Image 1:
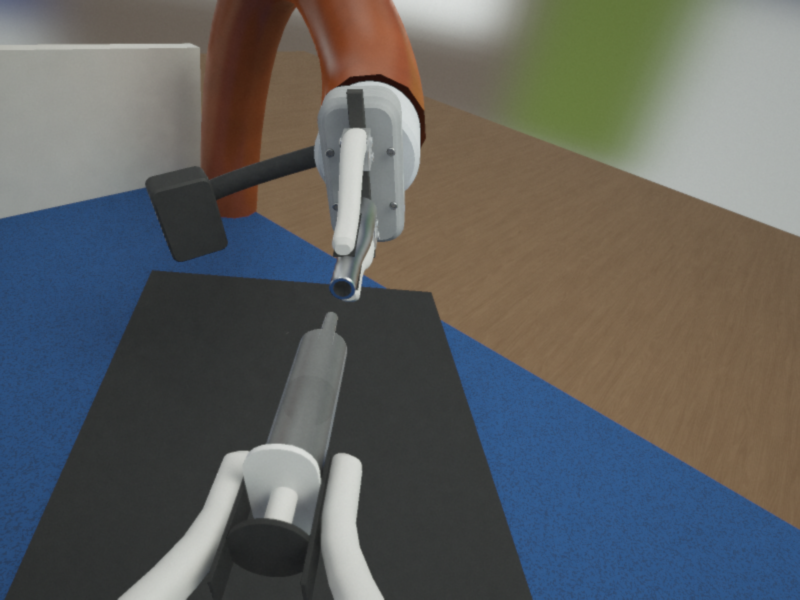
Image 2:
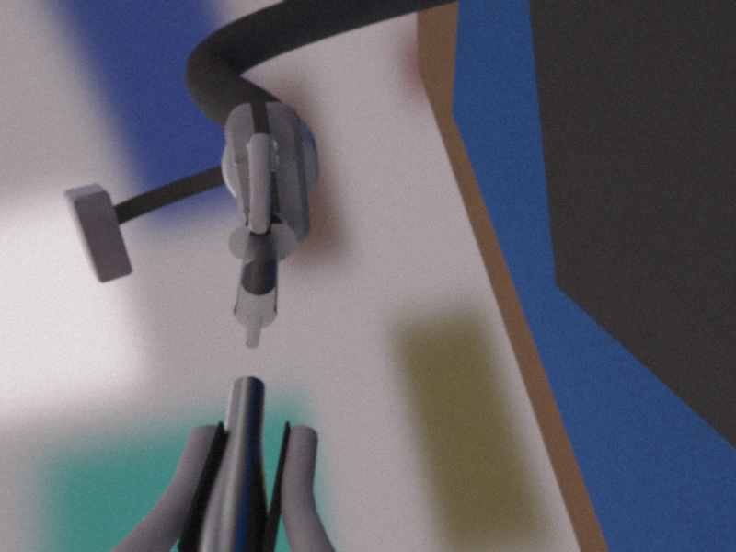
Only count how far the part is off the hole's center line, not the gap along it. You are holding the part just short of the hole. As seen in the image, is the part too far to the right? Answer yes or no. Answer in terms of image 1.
No
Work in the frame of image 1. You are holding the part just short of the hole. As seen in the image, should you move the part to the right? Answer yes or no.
Yes
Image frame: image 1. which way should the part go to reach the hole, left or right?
right
